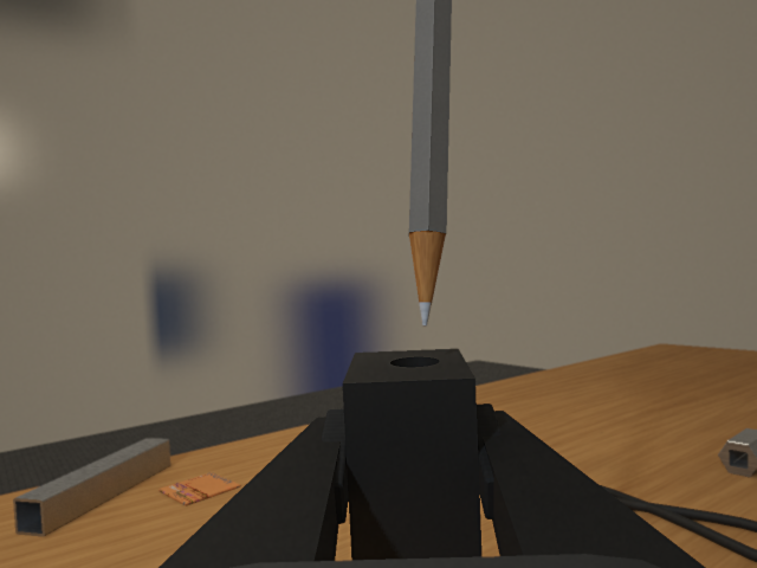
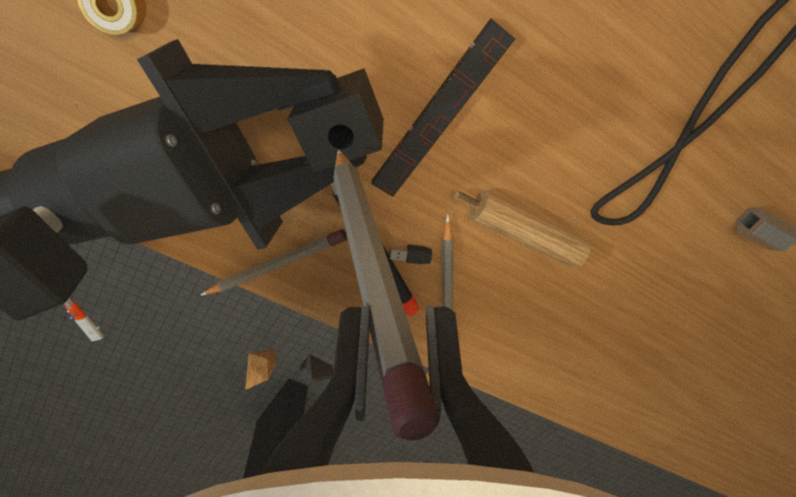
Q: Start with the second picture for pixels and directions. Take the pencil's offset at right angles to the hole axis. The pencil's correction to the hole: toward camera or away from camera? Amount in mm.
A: Toward camera, 2.5 mm.

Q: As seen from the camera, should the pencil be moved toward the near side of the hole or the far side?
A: near

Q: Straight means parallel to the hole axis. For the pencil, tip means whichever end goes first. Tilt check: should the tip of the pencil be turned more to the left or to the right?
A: right
